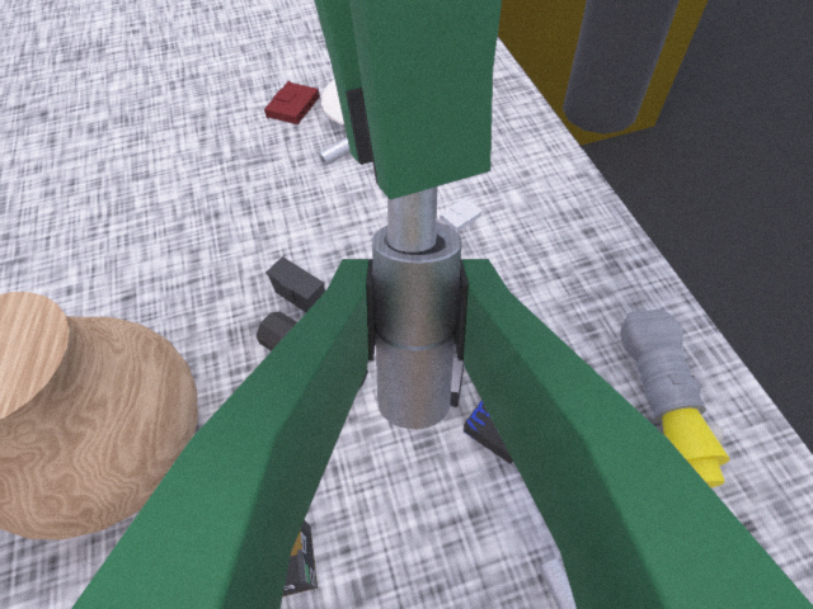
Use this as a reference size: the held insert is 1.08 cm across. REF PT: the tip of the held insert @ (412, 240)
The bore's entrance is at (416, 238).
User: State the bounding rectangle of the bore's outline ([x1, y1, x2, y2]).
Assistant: [388, 226, 445, 252]
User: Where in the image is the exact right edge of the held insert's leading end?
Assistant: (435, 240)
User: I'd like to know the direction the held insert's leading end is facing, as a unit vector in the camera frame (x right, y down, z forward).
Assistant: [0.01, 0.83, 0.56]
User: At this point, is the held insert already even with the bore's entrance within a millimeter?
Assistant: Yes
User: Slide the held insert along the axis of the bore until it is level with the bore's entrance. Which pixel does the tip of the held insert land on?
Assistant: (412, 241)
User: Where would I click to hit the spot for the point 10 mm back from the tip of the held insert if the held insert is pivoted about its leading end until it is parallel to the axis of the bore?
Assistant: (412, 199)
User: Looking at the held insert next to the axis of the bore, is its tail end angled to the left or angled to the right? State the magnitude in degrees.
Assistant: 0°
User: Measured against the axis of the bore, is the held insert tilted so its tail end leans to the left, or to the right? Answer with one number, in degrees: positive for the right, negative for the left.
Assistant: 0
